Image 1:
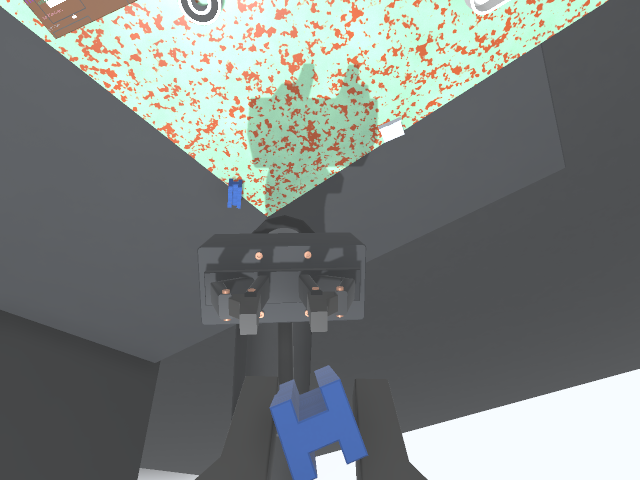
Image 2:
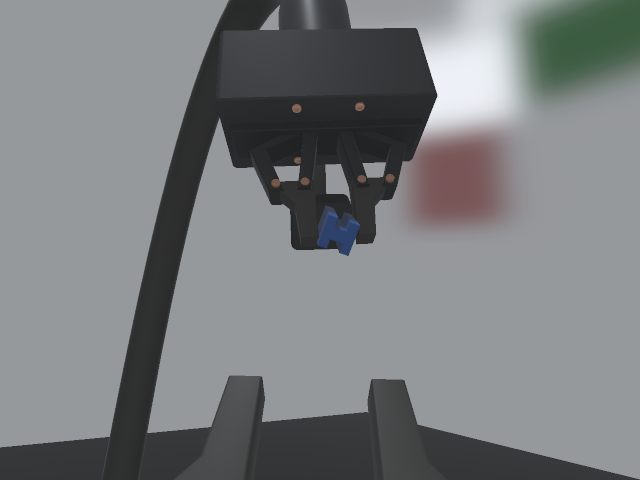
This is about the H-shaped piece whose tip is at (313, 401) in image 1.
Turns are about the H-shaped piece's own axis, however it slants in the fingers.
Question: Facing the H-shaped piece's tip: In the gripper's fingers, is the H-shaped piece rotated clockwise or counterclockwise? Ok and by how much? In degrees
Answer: clockwise, 22 deg
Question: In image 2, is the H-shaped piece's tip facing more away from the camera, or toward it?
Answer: toward
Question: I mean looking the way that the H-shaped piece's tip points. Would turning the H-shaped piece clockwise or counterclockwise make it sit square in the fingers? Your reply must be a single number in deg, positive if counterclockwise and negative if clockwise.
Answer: -22
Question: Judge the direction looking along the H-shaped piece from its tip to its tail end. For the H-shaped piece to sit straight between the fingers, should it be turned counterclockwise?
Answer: yes
